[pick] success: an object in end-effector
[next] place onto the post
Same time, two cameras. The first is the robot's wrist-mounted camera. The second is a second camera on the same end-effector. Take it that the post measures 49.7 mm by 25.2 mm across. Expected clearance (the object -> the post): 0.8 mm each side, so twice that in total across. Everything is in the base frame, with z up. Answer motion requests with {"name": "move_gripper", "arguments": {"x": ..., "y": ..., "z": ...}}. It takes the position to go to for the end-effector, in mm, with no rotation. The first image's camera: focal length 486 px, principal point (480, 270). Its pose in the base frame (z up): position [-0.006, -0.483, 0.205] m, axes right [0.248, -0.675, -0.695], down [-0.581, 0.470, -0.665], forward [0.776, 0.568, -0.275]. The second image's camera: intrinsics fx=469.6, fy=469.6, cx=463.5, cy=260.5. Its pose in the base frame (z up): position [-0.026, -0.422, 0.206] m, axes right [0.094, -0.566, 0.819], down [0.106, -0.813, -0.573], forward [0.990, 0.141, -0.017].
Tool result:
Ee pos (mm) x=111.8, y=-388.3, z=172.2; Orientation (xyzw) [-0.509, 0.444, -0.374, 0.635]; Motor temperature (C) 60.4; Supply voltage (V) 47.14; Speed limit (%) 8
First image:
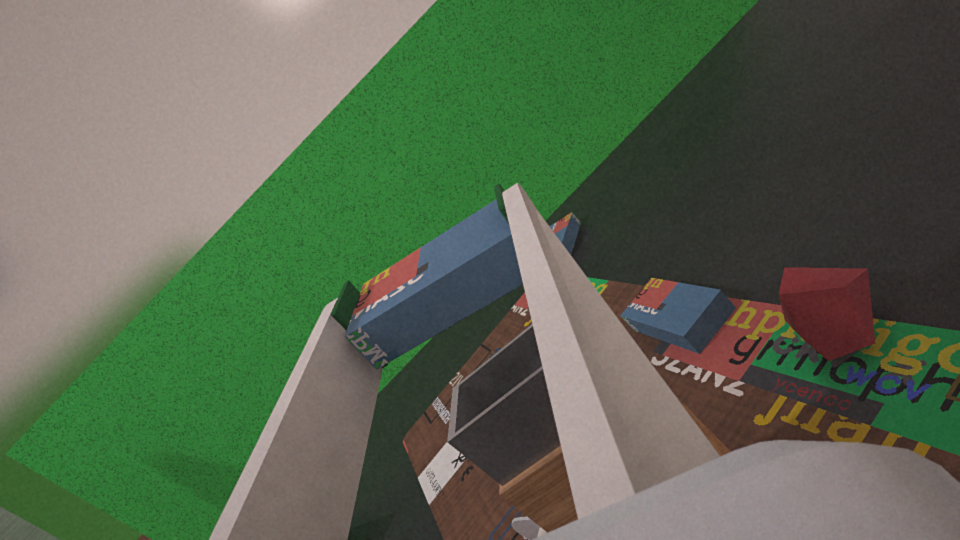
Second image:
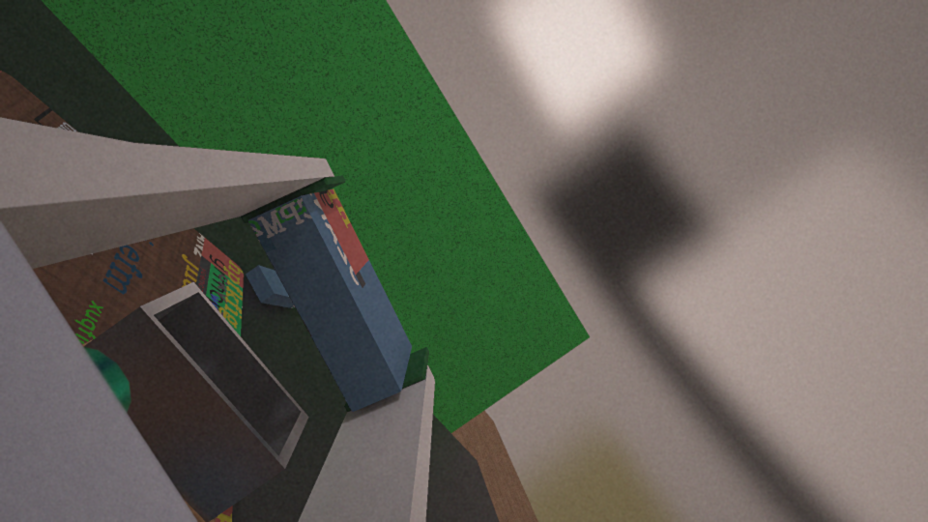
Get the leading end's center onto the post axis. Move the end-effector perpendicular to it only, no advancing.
{"name": "move_gripper", "arguments": {"x": 99.6, "y": -393.2, "z": 172.2}}

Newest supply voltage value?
47.14 V
